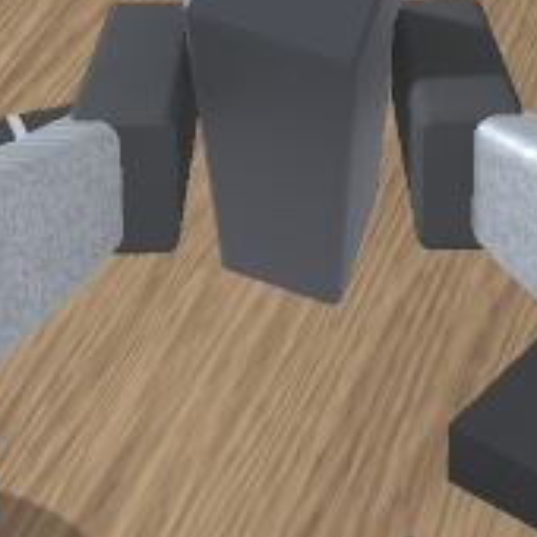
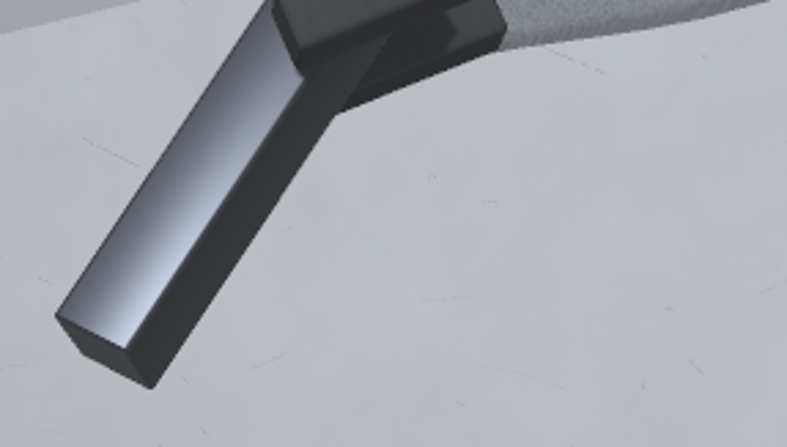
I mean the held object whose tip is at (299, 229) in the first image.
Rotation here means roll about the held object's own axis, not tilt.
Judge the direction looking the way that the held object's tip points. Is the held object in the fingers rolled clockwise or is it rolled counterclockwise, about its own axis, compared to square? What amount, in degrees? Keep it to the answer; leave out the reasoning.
Clockwise, 19.6°
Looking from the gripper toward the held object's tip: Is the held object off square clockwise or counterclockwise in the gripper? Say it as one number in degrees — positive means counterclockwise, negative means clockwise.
-19.6
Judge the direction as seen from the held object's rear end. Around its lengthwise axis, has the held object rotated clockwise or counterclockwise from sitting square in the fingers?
Clockwise
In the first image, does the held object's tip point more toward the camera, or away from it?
Away
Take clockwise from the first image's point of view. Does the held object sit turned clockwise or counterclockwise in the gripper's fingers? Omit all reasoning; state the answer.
Clockwise
